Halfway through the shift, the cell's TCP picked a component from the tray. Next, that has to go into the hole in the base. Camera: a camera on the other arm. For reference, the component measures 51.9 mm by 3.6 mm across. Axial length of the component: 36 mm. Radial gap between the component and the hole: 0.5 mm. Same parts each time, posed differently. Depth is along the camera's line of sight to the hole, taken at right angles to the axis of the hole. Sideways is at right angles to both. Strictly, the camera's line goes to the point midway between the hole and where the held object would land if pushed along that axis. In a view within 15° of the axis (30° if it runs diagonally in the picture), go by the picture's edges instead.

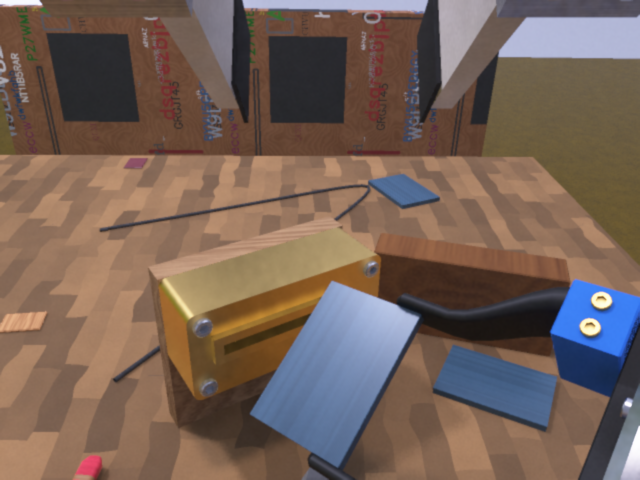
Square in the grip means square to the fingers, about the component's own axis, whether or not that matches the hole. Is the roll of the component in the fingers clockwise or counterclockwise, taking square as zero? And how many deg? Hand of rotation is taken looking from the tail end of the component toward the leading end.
0°

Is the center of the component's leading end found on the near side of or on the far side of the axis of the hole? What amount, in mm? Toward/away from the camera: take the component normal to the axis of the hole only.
14.7 mm to the near side

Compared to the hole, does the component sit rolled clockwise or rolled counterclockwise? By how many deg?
34° counterclockwise
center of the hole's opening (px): (287, 326)
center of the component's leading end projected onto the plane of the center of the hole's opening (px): (262, 312)

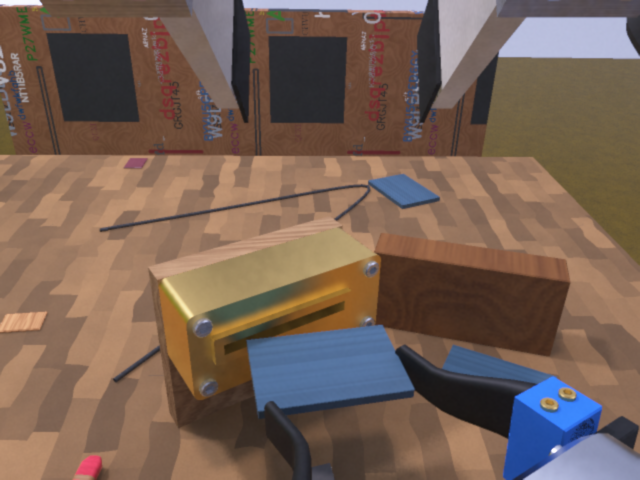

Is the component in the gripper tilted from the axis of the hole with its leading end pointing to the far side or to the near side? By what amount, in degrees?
12° to the far side

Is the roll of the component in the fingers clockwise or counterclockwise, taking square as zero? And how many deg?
1° counterclockwise

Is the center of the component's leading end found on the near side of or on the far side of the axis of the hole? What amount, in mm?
4.5 mm to the far side

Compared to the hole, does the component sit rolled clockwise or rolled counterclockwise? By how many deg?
0°
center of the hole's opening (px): (287, 326)
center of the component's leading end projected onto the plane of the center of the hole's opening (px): (302, 322)

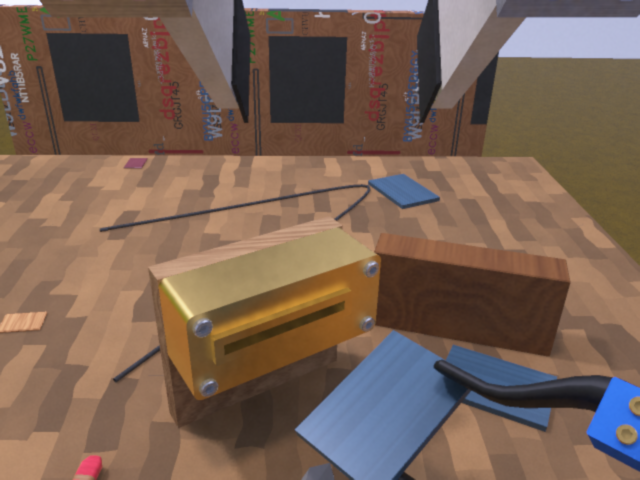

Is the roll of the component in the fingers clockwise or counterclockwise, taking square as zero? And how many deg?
26° clockwise

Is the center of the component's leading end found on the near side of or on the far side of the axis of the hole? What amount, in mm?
8.7 mm to the far side

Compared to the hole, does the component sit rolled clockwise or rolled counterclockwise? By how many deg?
17° counterclockwise
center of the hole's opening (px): (287, 326)
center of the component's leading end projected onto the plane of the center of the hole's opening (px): (302, 333)

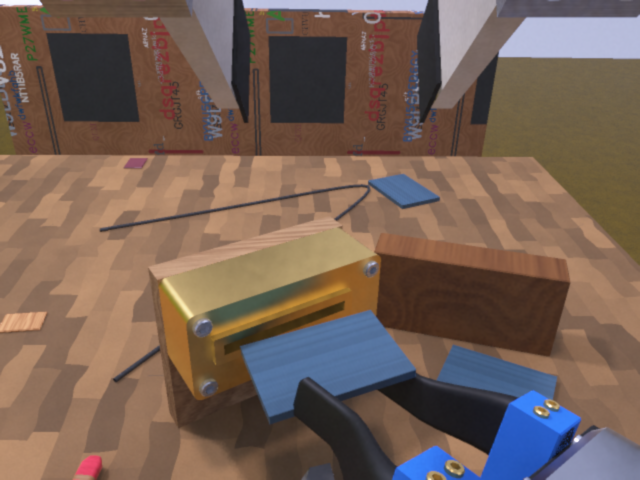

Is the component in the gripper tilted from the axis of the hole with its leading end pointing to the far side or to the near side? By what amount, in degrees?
6° to the far side

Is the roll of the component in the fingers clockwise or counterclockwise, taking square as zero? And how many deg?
23° counterclockwise

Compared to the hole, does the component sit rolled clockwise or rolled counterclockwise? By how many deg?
4° counterclockwise
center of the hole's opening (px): (287, 326)
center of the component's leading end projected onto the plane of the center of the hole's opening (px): (297, 320)

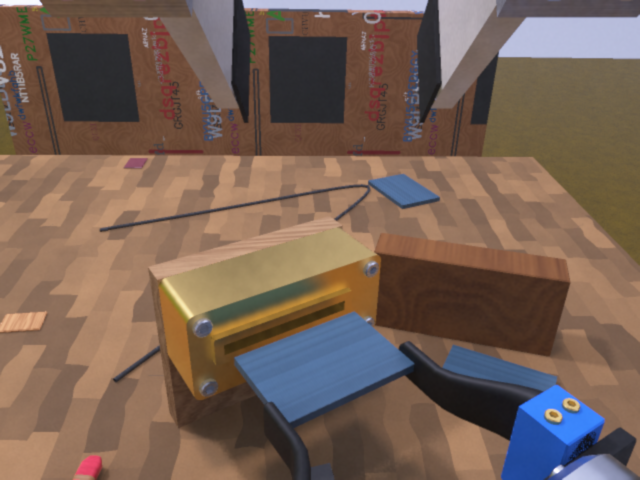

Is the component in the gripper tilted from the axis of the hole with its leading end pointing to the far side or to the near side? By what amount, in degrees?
0°

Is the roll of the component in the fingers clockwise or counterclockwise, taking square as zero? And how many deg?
0°

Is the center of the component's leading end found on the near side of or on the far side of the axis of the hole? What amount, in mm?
0.0 mm

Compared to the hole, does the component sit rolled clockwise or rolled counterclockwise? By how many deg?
0°
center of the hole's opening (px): (287, 326)
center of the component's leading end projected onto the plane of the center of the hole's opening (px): (287, 326)

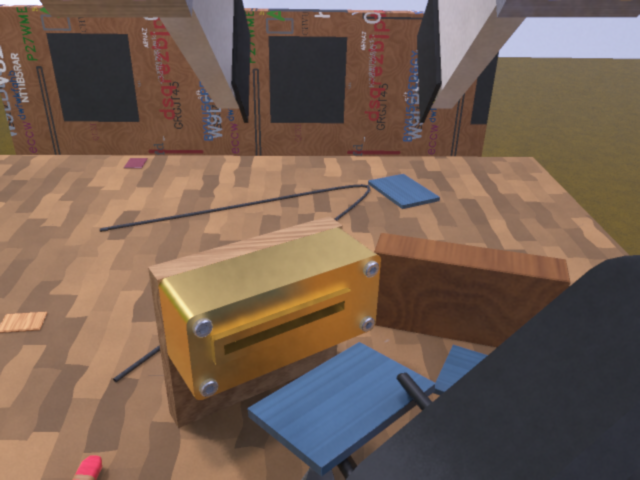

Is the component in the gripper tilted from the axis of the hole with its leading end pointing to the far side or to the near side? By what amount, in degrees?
1° to the far side

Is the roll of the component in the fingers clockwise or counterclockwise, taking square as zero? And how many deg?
31° clockwise

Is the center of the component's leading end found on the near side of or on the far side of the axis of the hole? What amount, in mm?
1.5 mm to the far side

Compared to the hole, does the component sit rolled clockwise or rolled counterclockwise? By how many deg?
0°
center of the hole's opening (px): (287, 326)
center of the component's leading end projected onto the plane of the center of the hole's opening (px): (276, 341)

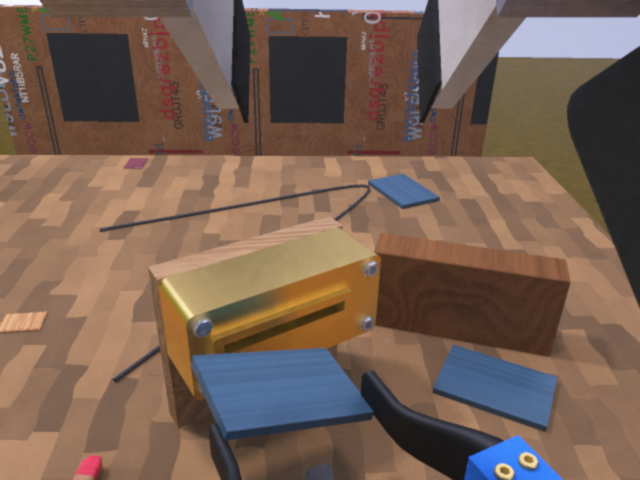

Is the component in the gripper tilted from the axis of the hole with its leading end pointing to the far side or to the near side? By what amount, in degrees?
3° to the far side

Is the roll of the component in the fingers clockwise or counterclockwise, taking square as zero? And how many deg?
16° clockwise

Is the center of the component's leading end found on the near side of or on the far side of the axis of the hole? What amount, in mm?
8.6 mm to the near side

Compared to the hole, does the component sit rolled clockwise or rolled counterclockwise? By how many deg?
16° clockwise
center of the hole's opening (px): (287, 326)
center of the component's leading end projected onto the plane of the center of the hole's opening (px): (249, 339)

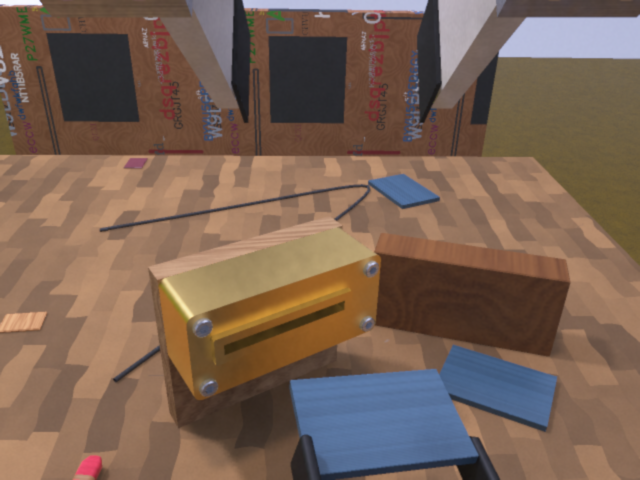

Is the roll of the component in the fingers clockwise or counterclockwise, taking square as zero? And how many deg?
9° counterclockwise

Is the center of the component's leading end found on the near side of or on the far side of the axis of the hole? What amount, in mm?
5.3 mm to the far side

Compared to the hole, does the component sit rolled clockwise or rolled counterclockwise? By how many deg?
3° clockwise
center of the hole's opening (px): (287, 326)
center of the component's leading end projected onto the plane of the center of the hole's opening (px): (306, 320)
